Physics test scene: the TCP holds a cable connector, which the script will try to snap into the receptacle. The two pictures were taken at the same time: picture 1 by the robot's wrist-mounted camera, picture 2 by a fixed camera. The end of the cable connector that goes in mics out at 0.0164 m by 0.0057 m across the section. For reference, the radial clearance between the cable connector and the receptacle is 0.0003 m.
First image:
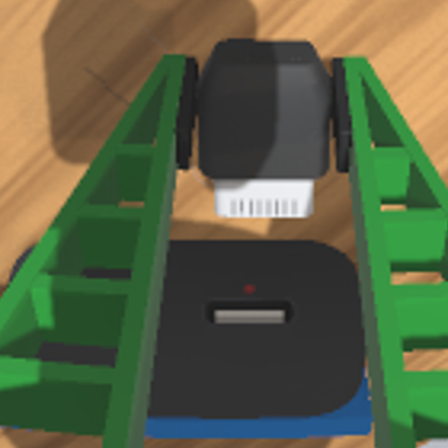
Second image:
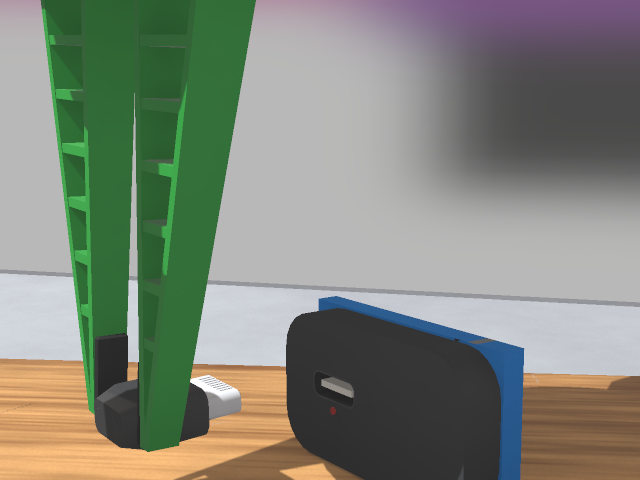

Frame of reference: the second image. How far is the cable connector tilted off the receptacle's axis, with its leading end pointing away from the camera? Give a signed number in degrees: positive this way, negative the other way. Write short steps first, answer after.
Leading end at [223, 392]
30 mm back along its center line: [110, 422]
If it were straight, that would be at [109, 416]
The difference has a component of 0.6 px further from the camera
At about 1.75 px/mm, that's 0.6 / 1.75 = 0.3 mm
Its back end leans asin(0.3 / 30) = 1° that way, so its leading end points nearer to the camera
So: -1

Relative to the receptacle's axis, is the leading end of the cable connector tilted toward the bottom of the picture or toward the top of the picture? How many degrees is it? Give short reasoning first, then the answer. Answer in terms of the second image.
Leading end at [223, 392]
30 mm back along its center line: [110, 422]
If it were straight, that would be at [109, 416]
The difference has a component of 5.6 px toward the bottom of the picture
At about 4.45 px/mm, that's 5.6 / 4.45 = 1.3 mm
Its back end leans asin(1.3 / 30) = 2° that way, so its leading end points toward the top of the picture
So: 2 deg up

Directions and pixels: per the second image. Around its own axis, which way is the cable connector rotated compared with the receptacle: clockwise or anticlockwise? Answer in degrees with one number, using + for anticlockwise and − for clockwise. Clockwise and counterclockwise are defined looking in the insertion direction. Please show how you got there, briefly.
Across its leading end, its midline runs from [223, 381] to [224, 403]
Matched to the receptacle, that would run from [223, 381] to [224, 404]
So it's rolled about 2° clockwise
So: -2

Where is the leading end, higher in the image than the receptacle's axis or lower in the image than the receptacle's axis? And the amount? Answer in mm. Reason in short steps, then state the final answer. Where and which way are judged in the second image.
Leading end at [223, 392], receptacle at [333, 389]
Gap along the axis ≈ 31.7 mm
Pushed straight in, it lands at [328, 371]
Its miss has a component of 18.6 px toward the top of the picture
Scale that way ≈ 3.86 px/mm
Offset = 18.6 / 3.86 = 4.8 mm
So: 4.8 mm higher
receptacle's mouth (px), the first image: [249, 311]
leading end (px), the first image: [263, 207]
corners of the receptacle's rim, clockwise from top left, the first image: [205, 300], [292, 299], [294, 322], [204, 323]
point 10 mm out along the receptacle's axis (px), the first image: [249, 277]
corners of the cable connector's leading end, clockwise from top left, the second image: [206, 373], [241, 390], [242, 413], [207, 394]
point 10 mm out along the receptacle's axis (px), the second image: [302, 395]
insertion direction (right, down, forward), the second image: [0.81, -0.09, 0.58]
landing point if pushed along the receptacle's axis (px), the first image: [262, 327]

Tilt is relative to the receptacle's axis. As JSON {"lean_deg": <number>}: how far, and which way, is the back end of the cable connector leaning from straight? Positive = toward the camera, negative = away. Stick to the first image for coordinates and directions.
{"lean_deg": -2}

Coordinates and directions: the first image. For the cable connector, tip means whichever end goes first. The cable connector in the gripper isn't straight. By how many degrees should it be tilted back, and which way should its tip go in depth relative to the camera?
2°, tip away from the camera

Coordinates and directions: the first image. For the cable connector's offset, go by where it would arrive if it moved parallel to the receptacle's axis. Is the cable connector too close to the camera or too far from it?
Too close

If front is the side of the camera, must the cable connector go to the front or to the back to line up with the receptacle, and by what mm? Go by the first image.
To the back, 4.2 mm.
